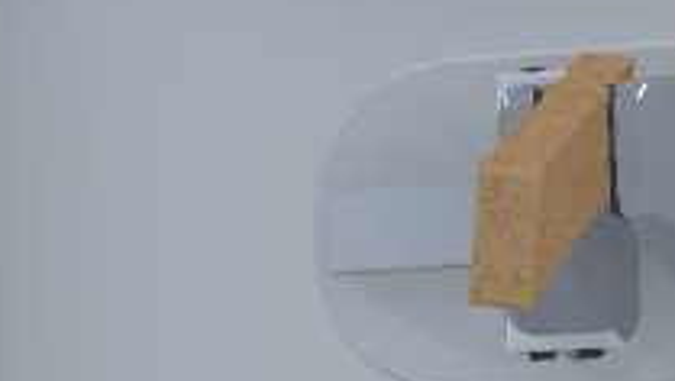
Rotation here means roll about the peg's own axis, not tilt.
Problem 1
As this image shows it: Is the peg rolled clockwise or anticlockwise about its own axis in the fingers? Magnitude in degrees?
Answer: clockwise, 9°
